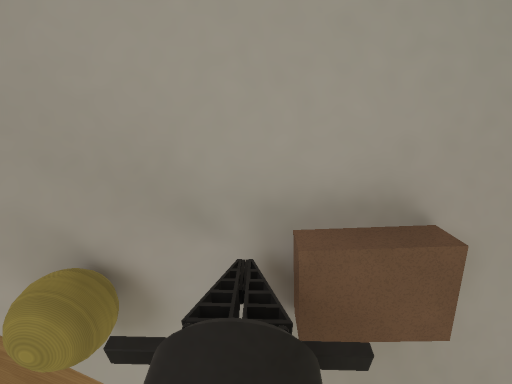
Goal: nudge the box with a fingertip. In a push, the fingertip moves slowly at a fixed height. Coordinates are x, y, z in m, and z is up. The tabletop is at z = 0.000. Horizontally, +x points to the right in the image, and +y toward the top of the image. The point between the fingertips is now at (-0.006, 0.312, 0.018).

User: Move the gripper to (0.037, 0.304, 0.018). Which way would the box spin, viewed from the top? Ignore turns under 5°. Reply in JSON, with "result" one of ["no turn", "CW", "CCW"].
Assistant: {"result": "no turn"}

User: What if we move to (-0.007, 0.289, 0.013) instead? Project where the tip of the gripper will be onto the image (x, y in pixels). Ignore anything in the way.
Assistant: (243, 294)

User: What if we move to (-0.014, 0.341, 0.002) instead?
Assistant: (232, 208)
